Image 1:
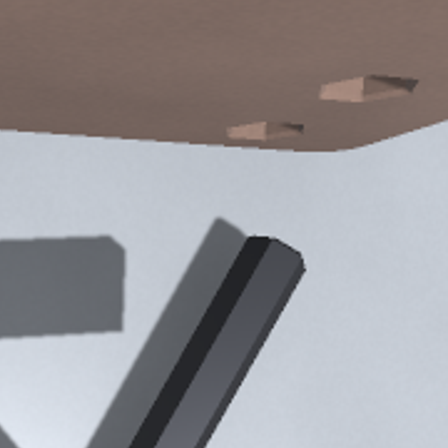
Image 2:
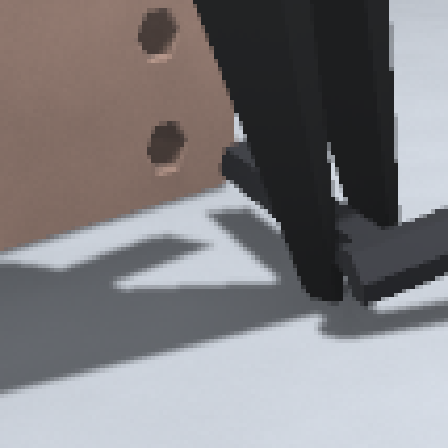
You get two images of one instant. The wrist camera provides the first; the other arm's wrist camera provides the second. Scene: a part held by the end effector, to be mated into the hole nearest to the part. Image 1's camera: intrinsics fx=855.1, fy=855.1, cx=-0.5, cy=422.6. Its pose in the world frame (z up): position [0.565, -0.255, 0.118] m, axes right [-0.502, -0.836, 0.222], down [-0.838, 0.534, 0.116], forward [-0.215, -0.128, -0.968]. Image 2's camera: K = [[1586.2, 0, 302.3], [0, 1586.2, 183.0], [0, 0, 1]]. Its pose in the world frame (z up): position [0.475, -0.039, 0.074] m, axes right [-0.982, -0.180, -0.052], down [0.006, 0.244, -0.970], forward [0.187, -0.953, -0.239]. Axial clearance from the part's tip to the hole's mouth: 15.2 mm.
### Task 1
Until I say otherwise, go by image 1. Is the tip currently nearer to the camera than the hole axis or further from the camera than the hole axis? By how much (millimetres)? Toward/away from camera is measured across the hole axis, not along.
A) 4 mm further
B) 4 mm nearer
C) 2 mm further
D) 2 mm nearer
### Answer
A

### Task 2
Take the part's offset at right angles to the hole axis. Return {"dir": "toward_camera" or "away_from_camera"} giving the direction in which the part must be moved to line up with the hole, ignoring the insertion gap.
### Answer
{"dir": "toward_camera"}

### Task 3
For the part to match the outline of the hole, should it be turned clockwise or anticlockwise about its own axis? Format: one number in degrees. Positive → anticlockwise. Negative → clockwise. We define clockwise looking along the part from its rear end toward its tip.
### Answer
-13

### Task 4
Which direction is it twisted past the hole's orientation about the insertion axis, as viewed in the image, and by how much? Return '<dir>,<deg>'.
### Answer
counterclockwise,13

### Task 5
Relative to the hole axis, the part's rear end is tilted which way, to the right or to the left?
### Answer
left

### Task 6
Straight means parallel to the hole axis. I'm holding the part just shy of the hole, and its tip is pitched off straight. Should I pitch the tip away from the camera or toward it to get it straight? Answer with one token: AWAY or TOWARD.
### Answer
TOWARD

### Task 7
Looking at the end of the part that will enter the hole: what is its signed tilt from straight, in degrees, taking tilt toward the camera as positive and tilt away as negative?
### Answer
-15°
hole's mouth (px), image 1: (264, 131)
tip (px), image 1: (278, 250)
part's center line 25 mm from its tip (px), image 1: (189, 407)
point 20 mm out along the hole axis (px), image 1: (256, 283)
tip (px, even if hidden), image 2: (241, 162)
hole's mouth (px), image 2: (167, 147)
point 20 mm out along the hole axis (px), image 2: (243, 159)
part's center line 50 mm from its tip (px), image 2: (331, 228)
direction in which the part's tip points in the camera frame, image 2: [-0.31, -0.21, 0.93]
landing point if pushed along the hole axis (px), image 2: (184, 153)
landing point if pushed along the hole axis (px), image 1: (285, 136)
